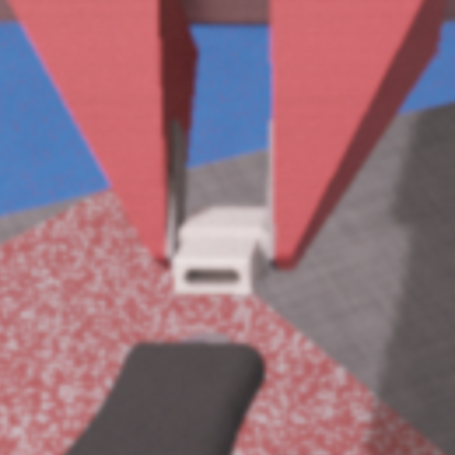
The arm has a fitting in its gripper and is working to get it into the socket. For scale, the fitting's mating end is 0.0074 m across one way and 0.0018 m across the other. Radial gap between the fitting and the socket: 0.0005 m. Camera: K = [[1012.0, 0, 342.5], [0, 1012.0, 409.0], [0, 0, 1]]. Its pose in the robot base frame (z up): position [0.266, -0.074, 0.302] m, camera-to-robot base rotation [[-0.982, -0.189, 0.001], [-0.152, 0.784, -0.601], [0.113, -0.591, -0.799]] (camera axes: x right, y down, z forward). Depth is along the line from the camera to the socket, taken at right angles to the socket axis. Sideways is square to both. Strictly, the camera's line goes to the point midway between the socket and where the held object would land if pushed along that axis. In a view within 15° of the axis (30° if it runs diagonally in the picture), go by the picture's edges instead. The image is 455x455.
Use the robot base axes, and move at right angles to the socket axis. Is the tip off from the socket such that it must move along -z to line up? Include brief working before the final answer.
Move right ≈ -3.2 mm, along [-0.96, 0.09, -0.27]
Move to the far side ≈ -0.7 mm, along [0.28, 0.46, -0.84]
z: -3.2 × -0.27 + -0.7 × -0.84 = 1.5 mm
=> No

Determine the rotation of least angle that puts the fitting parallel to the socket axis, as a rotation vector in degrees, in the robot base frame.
[0, -1, 1]

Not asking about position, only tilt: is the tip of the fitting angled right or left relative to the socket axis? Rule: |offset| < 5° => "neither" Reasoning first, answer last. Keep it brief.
Tip at [211, 335]
30 mm back along its center line: [159, 442]
If it were straight, that would be at [166, 442]
The difference has a component of 6.6 px left
At about 10.16 px/mm, that's 6.6 / 10.16 = 0.6 mm
Its rear end leans asin(0.6 / 30) = 1° that way, so its tip points right
=> neither

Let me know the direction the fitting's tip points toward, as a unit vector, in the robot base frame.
[0.02, -0.88, -0.47]

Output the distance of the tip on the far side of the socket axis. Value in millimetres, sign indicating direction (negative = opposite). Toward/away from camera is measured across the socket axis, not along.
0.7

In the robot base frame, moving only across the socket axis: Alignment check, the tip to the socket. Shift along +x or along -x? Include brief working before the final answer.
Move right ≈ -3.2 mm, along [-0.96, 0.09, -0.27]
Move to the far side ≈ -0.7 mm, along [0.28, 0.46, -0.84]
x: -3.2 × -0.96 + -0.7 × 0.28 = 2.9 mm
=> +x
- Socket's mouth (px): [212, 277]
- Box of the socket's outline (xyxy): [182, 267, 241, 287]
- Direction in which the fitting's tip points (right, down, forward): [0.06, -0.42, 0.90]
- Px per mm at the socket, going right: 7.2
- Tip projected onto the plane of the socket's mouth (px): [230, 291]
